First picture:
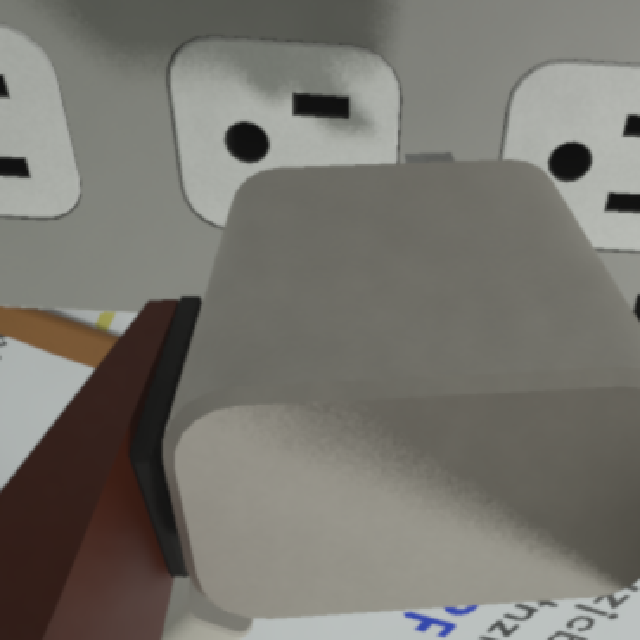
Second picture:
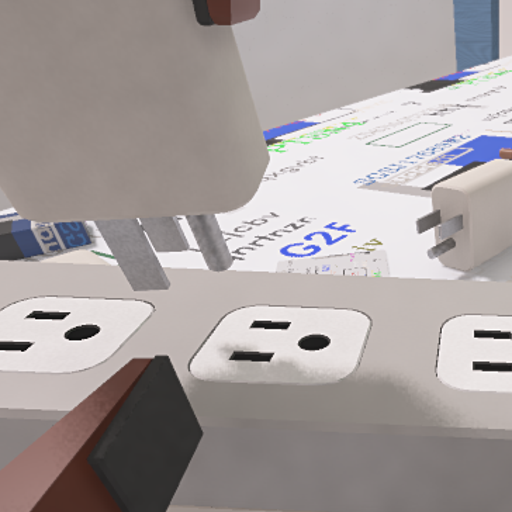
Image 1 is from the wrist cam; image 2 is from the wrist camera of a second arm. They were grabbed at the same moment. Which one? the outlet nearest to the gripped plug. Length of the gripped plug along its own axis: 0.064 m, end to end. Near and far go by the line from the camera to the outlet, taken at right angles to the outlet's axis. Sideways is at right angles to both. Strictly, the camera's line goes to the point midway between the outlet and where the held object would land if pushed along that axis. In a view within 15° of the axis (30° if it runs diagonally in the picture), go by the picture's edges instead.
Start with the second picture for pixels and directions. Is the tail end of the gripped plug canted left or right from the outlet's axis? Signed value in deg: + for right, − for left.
-8
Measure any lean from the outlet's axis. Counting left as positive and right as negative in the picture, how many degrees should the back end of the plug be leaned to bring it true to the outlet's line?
-8°
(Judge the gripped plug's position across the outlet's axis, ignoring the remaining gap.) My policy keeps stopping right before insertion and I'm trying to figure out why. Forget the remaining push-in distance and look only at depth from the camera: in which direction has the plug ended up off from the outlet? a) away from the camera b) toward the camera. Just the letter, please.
a
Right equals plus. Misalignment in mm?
-14.3 mm
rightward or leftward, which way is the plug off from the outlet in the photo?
leftward
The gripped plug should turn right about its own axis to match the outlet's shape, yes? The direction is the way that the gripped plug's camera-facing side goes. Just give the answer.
No
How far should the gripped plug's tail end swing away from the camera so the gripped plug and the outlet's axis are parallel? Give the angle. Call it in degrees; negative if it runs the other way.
+8
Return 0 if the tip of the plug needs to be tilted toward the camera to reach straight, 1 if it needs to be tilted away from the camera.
0
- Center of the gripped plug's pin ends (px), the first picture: (390, 205)
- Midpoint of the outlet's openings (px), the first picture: (286, 144)
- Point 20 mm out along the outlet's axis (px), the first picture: (270, 216)
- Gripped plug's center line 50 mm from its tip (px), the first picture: (418, 409)
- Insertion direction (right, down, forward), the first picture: [0.00, -0.69, 0.73]
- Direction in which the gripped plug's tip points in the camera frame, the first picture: [-0.08, -0.55, 0.83]
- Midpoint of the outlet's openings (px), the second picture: (286, 341)
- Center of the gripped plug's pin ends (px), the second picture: (190, 267)
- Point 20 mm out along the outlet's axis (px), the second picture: (268, 247)
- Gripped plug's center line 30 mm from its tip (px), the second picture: (110, 97)
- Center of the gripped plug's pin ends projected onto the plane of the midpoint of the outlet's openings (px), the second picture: (210, 337)
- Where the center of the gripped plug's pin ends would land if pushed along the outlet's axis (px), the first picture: (392, 151)
